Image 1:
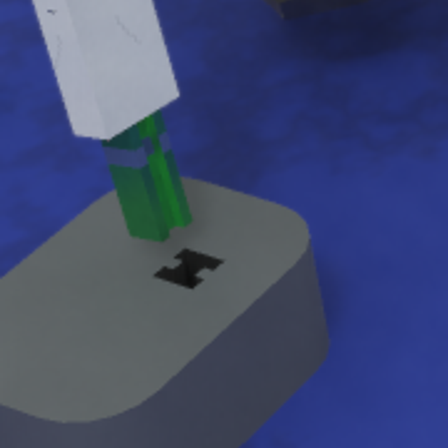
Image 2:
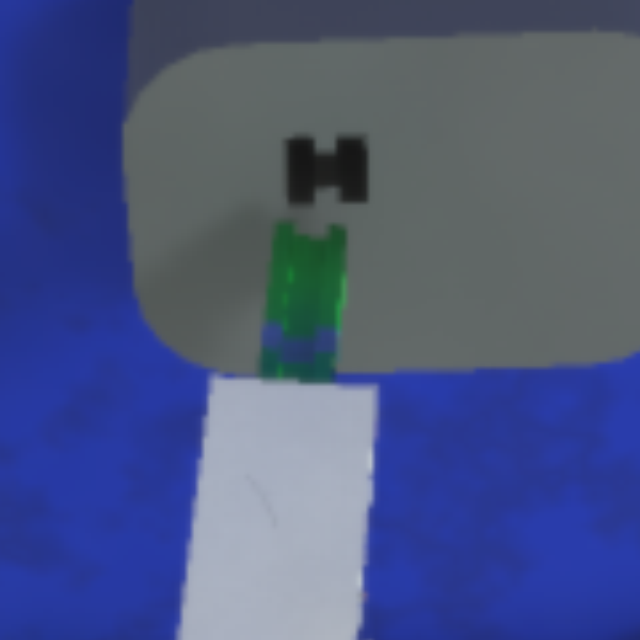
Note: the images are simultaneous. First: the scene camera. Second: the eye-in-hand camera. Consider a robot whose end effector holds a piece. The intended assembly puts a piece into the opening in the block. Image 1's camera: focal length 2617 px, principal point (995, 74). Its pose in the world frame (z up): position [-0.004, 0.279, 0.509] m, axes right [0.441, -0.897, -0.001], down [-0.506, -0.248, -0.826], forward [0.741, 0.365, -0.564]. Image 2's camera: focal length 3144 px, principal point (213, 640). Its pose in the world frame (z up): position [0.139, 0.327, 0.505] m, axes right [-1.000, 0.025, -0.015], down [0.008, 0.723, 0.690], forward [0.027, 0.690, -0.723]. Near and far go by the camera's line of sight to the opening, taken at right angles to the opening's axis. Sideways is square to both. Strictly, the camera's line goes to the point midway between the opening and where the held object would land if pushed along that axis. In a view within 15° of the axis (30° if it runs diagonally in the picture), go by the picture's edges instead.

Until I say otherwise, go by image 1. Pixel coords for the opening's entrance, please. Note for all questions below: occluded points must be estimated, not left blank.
(188, 268)
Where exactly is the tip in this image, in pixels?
(161, 229)
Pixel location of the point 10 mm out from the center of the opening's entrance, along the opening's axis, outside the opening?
(169, 183)
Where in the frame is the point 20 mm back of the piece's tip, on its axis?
(104, 39)
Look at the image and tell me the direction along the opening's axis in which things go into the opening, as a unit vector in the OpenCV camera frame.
[0.00, 0.83, 0.56]
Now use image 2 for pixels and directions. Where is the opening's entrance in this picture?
(326, 170)
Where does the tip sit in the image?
(310, 247)
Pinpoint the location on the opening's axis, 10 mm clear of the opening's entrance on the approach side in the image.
(328, 274)
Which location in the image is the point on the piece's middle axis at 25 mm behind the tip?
(274, 590)
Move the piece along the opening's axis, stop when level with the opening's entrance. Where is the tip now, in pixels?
(310, 218)
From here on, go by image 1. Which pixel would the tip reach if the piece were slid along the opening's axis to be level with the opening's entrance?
(167, 253)
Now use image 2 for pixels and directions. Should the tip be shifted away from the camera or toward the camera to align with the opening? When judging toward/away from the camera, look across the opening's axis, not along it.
toward
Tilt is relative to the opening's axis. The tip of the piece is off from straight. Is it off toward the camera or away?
toward
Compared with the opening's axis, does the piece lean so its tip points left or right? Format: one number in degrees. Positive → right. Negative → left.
5
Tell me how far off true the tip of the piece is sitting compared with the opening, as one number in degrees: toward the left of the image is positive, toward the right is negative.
-5°
